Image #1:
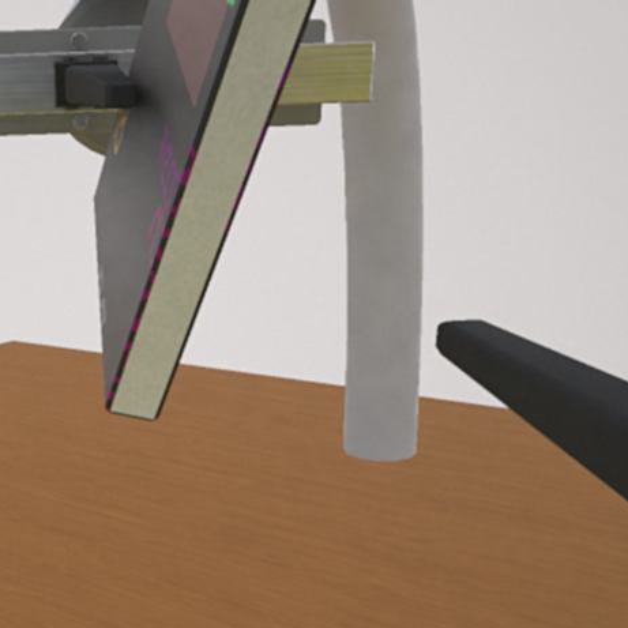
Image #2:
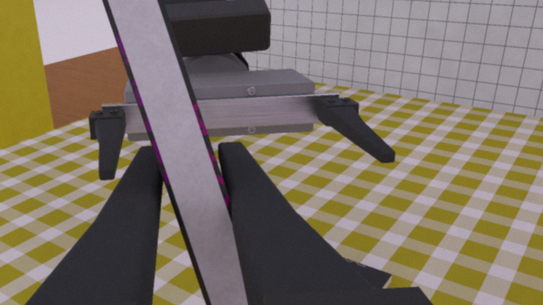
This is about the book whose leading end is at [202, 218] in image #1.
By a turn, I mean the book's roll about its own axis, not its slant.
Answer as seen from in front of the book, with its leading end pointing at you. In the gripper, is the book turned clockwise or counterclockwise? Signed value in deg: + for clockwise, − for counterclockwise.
+16
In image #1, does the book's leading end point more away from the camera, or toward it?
Toward
